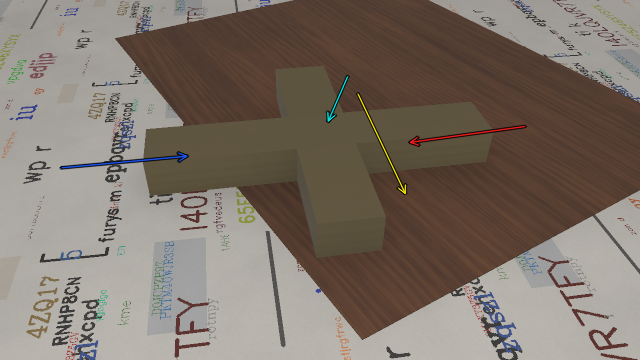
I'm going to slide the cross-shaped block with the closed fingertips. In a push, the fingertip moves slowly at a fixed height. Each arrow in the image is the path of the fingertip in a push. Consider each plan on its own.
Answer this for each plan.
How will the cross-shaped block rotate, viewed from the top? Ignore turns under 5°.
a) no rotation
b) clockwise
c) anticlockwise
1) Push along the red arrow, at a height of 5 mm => a
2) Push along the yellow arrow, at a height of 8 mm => b
